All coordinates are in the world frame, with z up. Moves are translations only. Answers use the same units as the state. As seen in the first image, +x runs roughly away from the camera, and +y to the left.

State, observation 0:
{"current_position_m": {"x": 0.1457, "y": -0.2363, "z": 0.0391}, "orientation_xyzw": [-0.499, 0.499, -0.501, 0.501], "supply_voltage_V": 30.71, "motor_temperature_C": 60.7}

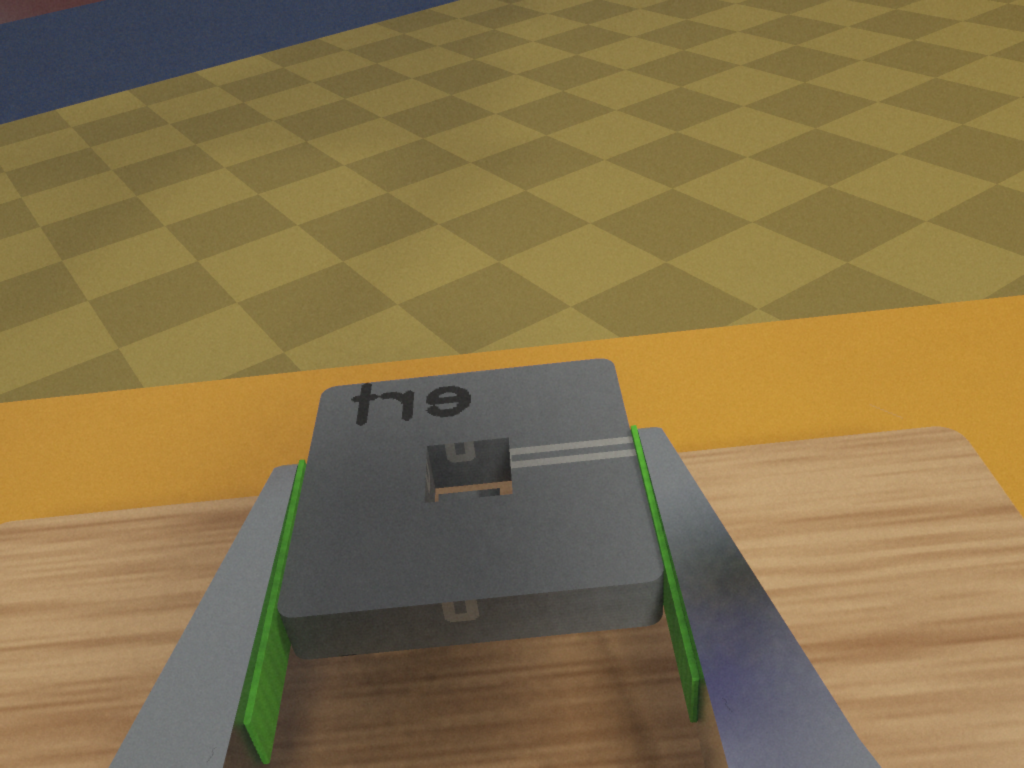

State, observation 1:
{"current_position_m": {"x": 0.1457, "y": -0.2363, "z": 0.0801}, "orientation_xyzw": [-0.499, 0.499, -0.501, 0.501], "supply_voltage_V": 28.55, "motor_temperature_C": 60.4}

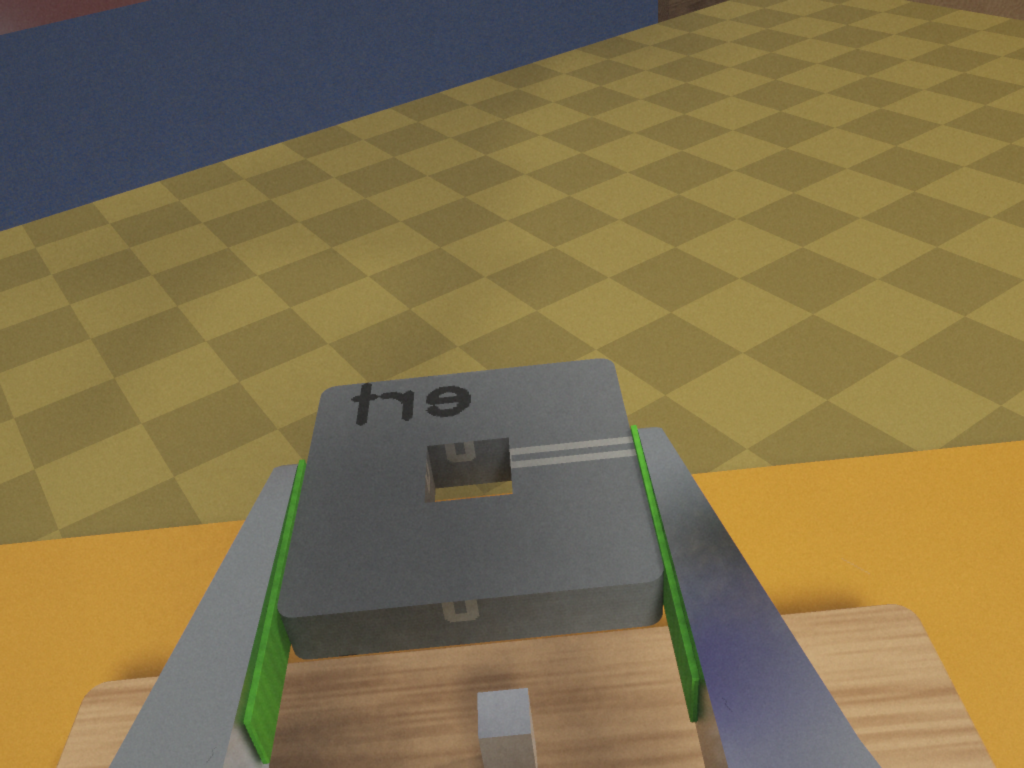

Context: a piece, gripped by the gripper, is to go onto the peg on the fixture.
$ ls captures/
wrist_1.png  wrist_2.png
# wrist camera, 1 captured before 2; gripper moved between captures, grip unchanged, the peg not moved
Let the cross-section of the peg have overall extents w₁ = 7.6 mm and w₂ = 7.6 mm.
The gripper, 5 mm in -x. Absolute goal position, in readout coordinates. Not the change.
{"x": 0.1407, "y": -0.2363, "z": 0.0801}
